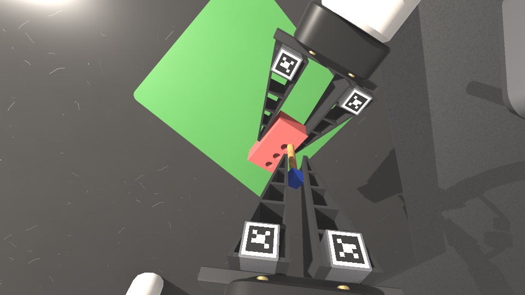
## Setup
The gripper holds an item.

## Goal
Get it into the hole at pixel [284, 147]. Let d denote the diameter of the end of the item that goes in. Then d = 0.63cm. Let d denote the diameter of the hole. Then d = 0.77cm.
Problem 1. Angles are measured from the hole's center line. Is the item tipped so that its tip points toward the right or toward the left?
Its tip points toward the left.
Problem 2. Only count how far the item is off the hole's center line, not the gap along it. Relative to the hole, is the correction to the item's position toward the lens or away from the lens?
Away from the lens
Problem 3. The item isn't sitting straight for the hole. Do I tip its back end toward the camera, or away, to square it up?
Toward
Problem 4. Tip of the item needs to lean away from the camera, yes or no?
Yes
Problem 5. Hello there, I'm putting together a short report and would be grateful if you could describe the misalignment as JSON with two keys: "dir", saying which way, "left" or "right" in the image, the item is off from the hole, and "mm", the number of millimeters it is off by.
{"dir": "right", "mm": 5.2}
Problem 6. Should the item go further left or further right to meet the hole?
left
